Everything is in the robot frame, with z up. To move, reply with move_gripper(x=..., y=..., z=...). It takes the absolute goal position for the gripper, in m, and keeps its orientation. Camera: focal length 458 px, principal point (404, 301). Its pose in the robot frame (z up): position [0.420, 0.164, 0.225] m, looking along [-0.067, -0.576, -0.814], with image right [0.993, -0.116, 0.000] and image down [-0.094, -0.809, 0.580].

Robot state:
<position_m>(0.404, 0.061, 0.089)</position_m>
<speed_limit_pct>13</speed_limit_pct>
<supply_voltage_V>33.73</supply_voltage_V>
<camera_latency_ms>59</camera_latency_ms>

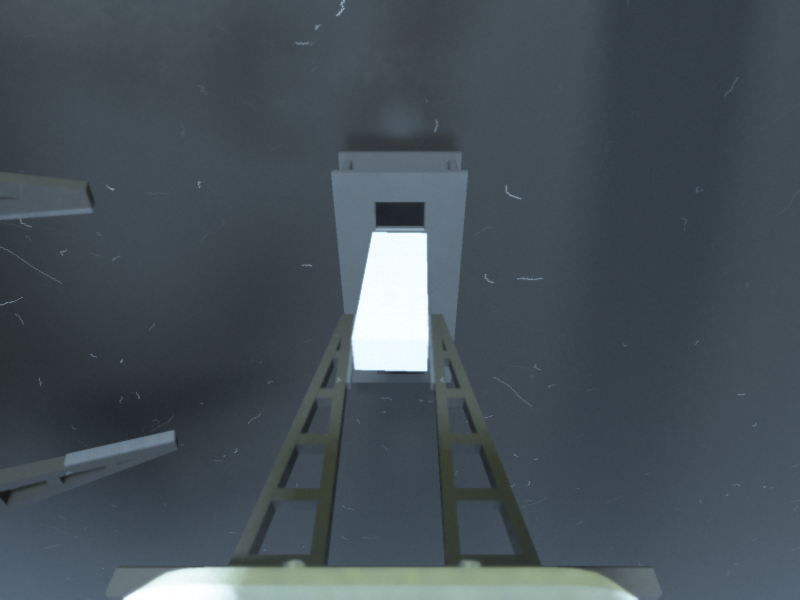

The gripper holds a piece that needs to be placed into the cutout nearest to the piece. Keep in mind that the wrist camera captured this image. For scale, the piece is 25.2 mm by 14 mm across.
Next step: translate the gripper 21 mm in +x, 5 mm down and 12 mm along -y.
move_gripper(x=0.425, y=0.049, z=0.084)
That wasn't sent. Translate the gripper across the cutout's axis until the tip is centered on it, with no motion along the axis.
move_gripper(x=0.403, y=0.057, z=0.089)
